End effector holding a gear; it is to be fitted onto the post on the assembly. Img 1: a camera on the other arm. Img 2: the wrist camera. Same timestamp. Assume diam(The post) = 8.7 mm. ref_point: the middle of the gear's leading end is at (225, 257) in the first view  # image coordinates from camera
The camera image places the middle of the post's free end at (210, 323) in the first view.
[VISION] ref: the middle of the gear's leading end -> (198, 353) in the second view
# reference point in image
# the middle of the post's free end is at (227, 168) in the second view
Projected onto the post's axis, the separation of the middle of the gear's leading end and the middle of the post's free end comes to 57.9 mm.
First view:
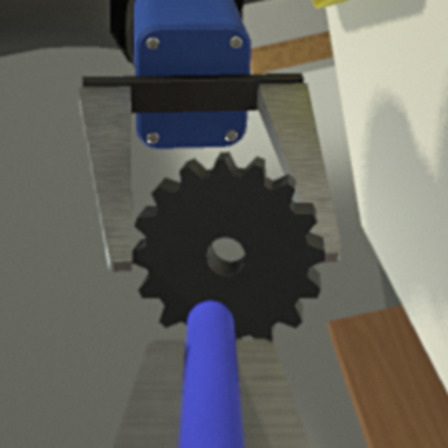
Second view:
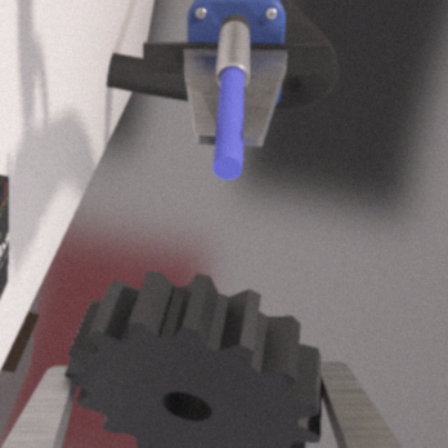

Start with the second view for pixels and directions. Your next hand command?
Swing the gear's tail end 7° to the right, pivoting on its leading end. Shift the gear 4.0 mm to the right and 6.9 mm nearer to the camera. Then guide it straight on.
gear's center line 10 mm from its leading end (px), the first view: (229, 245)
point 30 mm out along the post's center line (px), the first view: (210, 268)
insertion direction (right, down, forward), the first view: [-0.01, 0.04, -1.00]
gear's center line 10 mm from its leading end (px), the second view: (189, 396)
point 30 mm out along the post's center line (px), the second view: (223, 241)
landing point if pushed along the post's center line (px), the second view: (213, 185)
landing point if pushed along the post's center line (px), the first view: (233, 358)
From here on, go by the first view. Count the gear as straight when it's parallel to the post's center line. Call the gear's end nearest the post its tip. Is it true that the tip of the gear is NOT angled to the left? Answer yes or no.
no
